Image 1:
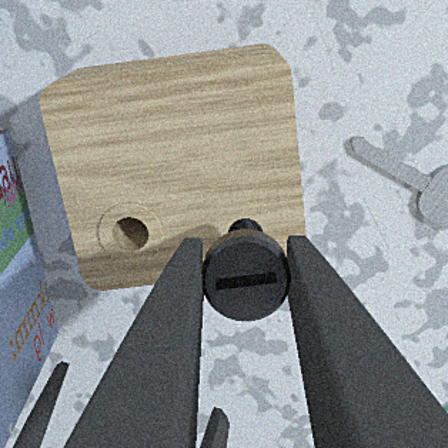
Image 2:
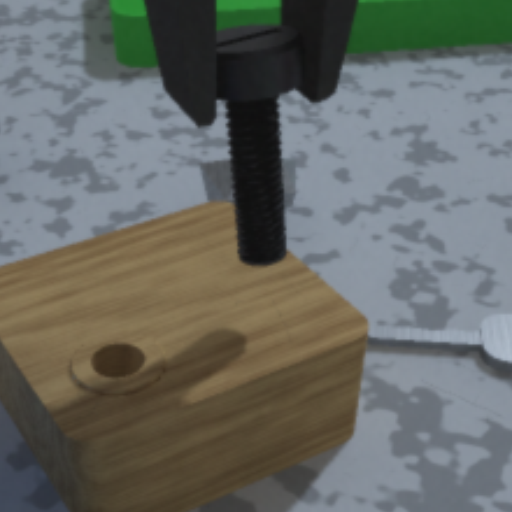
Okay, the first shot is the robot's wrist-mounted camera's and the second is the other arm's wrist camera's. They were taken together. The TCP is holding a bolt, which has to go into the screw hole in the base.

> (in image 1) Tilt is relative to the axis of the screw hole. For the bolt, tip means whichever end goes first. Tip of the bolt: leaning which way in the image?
Right
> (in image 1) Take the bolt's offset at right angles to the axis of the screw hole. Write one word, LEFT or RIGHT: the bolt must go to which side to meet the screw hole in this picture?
LEFT
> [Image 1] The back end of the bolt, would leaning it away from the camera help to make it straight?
Yes
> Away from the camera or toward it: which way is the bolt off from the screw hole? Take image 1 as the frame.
toward
